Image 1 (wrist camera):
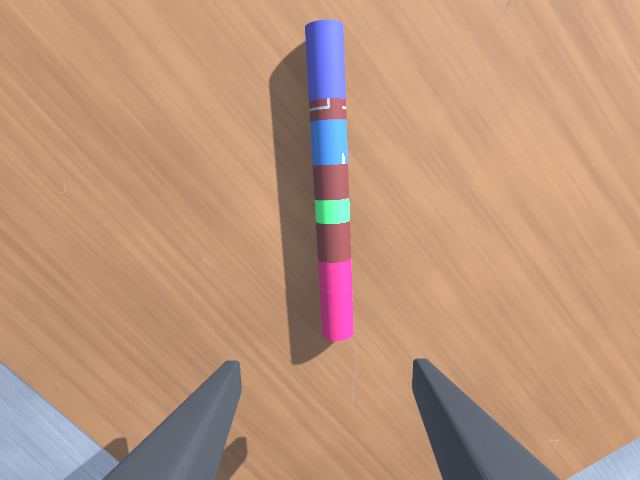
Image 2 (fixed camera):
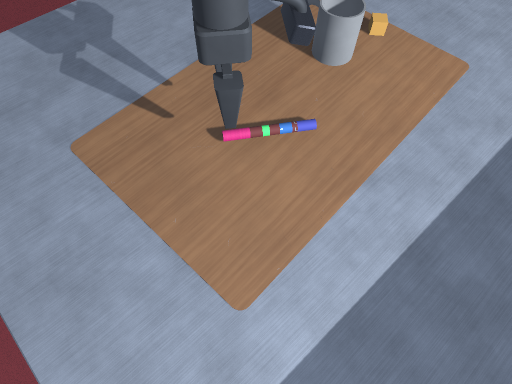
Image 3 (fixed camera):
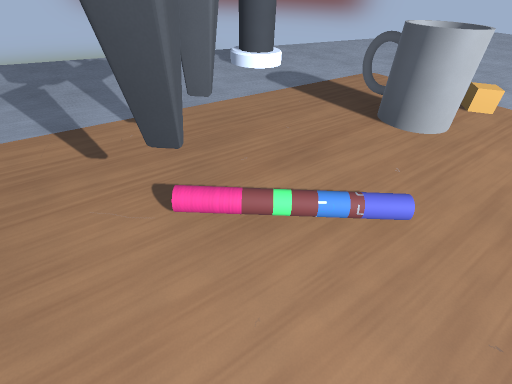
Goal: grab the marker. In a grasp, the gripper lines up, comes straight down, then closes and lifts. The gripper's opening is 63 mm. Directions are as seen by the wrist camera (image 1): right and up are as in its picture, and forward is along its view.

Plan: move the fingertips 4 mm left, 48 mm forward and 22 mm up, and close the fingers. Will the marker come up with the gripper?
Yes.
